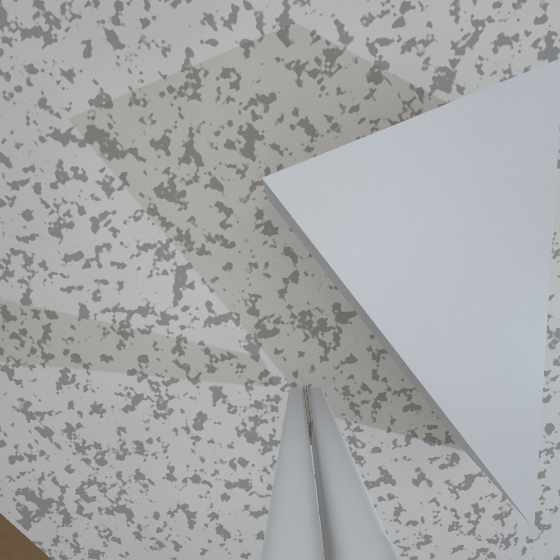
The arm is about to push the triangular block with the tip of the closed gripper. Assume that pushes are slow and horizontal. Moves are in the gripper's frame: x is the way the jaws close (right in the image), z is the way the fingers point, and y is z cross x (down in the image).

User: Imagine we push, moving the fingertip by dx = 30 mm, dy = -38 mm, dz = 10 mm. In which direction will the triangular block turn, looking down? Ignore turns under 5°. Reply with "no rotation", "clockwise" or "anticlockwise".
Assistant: no rotation
